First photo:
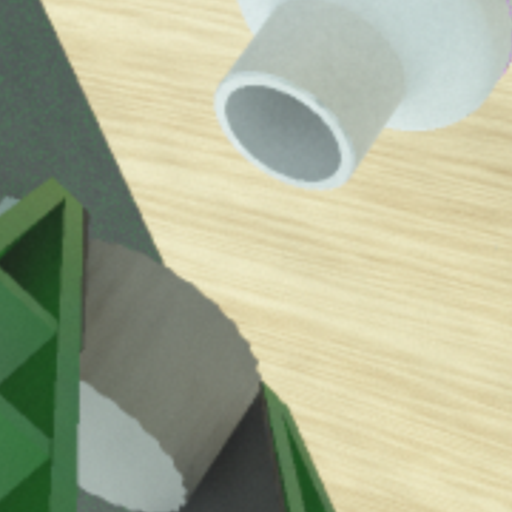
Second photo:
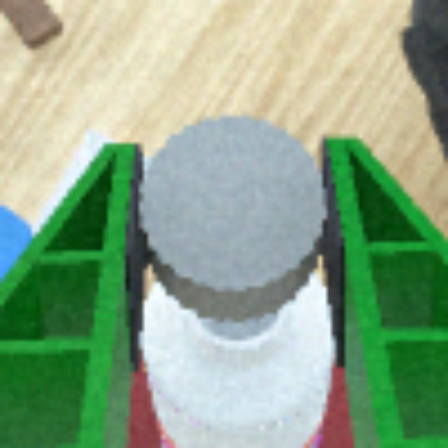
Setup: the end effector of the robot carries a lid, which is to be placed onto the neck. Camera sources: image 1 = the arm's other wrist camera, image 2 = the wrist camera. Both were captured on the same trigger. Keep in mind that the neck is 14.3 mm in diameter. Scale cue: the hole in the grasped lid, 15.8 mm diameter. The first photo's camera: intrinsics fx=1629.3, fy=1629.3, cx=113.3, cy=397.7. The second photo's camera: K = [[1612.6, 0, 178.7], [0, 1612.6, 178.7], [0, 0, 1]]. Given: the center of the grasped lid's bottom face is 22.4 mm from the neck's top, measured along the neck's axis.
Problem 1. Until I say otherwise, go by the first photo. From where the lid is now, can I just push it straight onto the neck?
Yes. It's lined up and straight, so guide it straight on.
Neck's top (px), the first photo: (282, 134)
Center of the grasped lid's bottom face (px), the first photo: (152, 325)
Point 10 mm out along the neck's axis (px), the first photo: (225, 215)
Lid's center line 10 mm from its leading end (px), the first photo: (88, 416)
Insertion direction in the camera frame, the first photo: [0.53, -0.76, 0.38]
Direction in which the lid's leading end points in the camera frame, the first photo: [0.53, -0.76, 0.38]
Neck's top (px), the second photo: (237, 297)
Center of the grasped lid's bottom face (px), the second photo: (233, 237)
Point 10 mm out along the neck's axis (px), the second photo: (236, 272)
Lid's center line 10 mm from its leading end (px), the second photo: (232, 207)
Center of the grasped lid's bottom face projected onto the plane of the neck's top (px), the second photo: (235, 295)
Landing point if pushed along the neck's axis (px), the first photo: (283, 137)
